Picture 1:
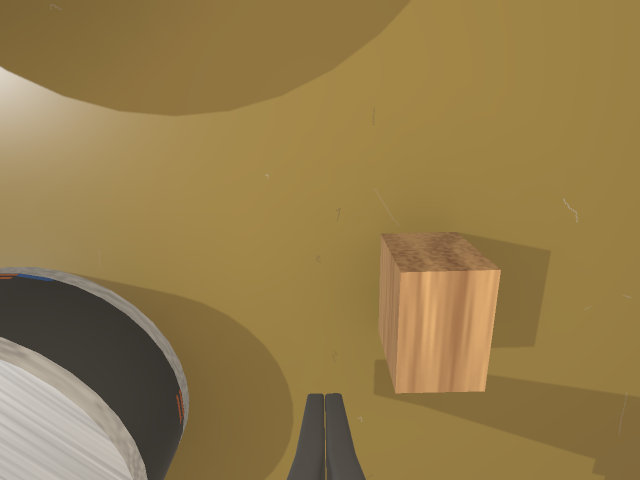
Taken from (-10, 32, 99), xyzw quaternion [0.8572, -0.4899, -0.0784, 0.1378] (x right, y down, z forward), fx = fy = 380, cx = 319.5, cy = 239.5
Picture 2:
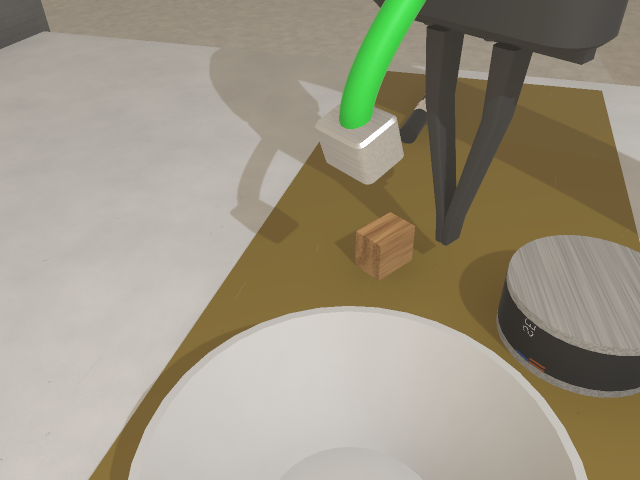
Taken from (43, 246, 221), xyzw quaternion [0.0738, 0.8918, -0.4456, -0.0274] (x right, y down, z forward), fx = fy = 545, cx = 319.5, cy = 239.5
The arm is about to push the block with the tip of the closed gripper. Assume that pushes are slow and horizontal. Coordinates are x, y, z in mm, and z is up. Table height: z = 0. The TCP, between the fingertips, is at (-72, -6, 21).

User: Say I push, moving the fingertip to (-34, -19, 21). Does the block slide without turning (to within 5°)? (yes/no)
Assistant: no

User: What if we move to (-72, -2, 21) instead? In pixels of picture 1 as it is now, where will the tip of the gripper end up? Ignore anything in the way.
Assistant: (311, 408)
